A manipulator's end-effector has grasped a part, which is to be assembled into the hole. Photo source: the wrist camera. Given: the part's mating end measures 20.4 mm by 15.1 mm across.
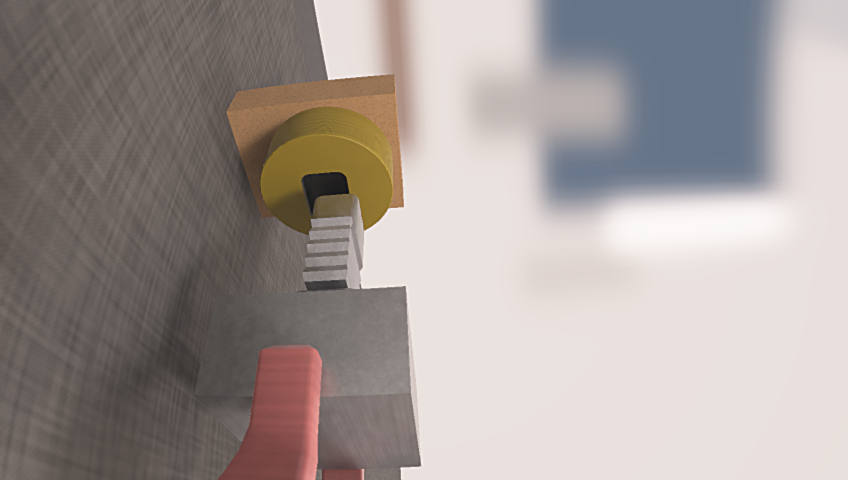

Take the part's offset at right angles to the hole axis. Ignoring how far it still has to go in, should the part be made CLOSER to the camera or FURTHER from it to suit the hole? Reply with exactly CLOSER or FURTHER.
FURTHER
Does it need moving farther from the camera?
Yes.
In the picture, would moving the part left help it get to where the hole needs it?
Yes
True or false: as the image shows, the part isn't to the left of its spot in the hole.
True
